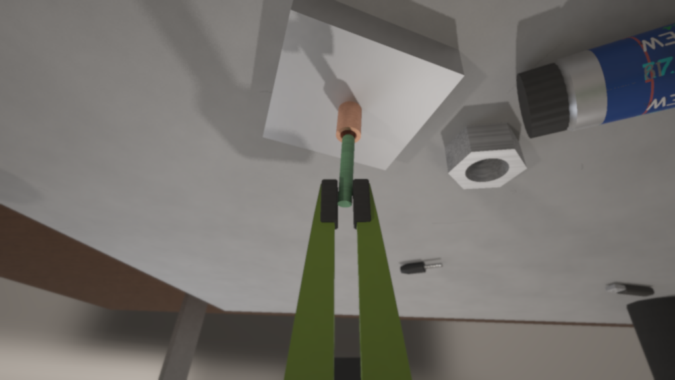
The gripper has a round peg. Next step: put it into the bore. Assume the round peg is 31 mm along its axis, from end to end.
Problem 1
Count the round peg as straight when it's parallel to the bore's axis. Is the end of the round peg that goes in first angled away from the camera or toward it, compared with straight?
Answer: toward

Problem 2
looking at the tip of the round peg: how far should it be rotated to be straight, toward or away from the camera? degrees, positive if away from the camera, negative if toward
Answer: +2°

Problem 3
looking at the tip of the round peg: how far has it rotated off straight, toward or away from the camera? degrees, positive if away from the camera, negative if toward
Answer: -2°
